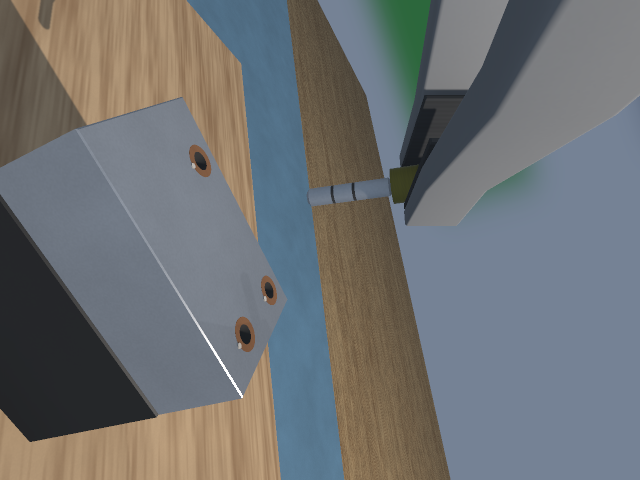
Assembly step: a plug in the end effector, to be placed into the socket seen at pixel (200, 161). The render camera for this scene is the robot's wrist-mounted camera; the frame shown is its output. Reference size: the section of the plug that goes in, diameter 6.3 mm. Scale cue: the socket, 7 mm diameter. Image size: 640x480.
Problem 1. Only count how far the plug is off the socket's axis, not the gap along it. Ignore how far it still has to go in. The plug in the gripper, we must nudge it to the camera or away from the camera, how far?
To the camera, 5 mm.
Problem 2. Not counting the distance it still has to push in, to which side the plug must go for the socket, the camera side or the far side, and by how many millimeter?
To the camera side, 5 mm.
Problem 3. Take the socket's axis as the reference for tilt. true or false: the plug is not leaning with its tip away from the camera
true
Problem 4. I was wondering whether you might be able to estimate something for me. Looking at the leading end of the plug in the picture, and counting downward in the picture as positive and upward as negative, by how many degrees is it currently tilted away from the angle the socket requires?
-11°
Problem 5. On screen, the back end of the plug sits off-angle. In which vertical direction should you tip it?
Up
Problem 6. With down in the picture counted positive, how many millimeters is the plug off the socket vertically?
26 mm
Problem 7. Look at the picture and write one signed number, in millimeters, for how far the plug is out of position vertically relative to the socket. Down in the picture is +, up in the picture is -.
+26 mm
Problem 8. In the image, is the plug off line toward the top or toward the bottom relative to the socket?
Toward the bottom
